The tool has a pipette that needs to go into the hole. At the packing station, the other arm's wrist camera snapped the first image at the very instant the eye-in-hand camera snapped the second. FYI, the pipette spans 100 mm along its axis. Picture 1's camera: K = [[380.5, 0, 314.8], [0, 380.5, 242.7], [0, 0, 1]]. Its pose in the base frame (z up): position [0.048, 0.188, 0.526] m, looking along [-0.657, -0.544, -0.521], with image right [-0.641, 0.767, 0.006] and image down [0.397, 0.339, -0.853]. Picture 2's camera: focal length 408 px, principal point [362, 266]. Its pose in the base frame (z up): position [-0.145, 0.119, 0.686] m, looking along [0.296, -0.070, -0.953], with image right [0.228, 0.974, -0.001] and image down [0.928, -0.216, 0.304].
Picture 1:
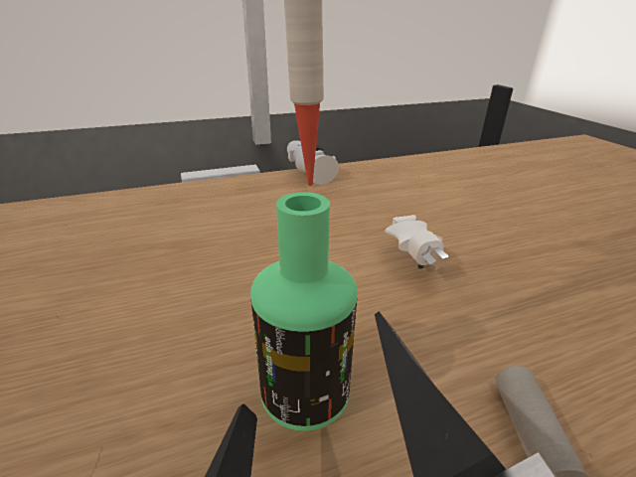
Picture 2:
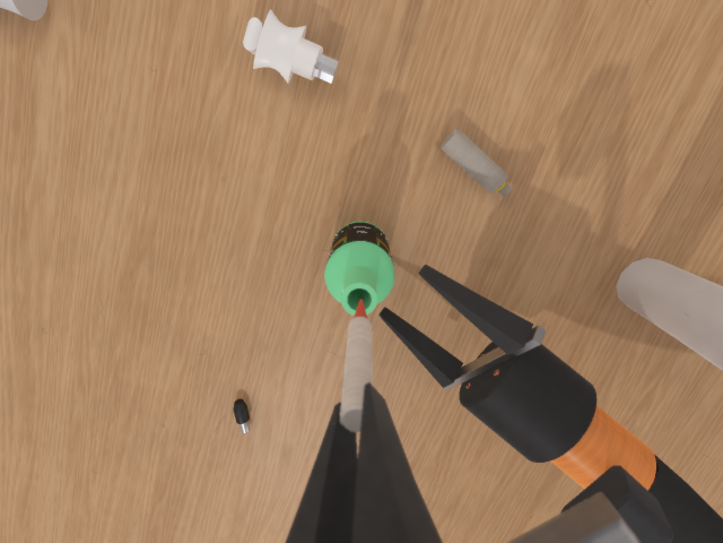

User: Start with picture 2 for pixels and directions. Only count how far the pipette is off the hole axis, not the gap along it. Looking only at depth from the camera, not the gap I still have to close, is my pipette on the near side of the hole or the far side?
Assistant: It's on the near side.

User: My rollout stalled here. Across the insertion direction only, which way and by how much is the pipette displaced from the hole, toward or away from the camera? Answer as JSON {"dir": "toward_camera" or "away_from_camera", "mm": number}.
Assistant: {"dir": "toward_camera", "mm": 3}

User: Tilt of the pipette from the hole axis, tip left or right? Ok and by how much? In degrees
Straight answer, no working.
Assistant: 0.6° right

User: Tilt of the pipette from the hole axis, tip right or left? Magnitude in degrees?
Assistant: 0.6° right
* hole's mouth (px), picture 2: [359, 299]

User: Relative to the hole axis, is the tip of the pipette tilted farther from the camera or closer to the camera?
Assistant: closer
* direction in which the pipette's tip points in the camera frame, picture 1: [0.03, 0.85, 0.53]
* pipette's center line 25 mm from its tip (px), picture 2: [360, 320]
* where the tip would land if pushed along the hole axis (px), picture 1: [310, 202]
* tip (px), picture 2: [361, 300]
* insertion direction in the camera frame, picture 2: [0.00, -0.30, 0.95]
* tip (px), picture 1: [310, 184]
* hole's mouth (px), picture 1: [303, 203]
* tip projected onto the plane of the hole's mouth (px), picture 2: [361, 295]
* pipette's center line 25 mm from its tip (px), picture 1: [307, 119]
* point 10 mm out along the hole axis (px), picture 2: [359, 306]
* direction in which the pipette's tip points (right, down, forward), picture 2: [0.01, -0.34, 0.94]
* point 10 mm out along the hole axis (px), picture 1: [302, 179]
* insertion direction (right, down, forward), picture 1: [-0.01, 0.85, 0.52]
